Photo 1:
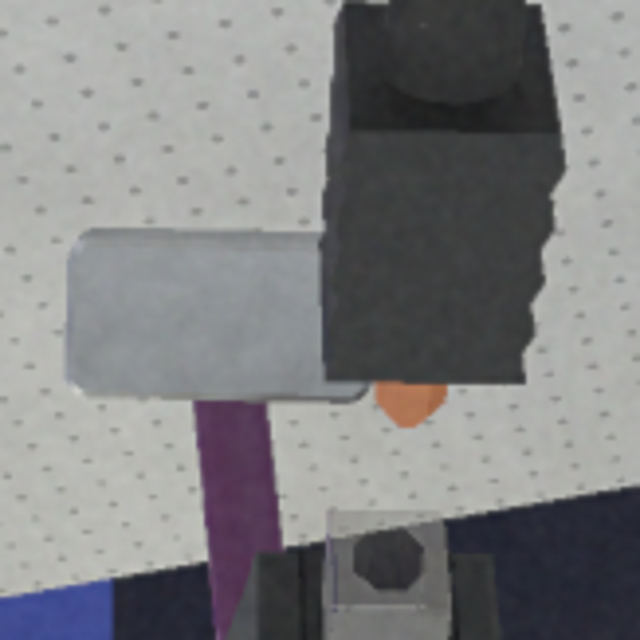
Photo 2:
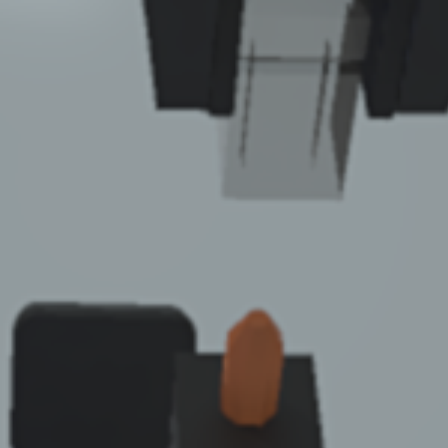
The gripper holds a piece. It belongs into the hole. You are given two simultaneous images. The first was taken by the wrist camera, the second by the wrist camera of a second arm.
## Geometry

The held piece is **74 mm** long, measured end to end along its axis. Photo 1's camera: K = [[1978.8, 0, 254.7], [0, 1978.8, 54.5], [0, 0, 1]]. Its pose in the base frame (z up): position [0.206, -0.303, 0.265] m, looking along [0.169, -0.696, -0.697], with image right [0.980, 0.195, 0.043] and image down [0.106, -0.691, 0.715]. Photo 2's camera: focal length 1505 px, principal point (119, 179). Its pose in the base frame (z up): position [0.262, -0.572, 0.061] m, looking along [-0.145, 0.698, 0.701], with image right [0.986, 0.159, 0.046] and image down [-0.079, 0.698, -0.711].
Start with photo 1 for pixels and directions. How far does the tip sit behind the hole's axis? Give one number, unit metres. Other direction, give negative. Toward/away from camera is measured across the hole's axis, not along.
0.0000

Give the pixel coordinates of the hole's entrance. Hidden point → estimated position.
(389, 558)

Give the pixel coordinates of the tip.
(406, 416)

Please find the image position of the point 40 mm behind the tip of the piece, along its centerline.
(445, 96)

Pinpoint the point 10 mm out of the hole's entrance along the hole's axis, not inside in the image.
(396, 499)

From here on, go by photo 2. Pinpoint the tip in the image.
(258, 317)

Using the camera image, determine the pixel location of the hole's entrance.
(276, 162)

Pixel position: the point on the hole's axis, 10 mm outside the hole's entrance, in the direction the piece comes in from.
(268, 234)

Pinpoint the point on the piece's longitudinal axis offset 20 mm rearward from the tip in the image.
(244, 431)

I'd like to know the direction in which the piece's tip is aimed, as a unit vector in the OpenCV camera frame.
[0.02, -0.73, -0.68]

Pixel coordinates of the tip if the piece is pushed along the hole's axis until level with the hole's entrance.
(276, 162)

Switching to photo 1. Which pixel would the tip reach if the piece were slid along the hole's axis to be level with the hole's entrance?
(389, 558)
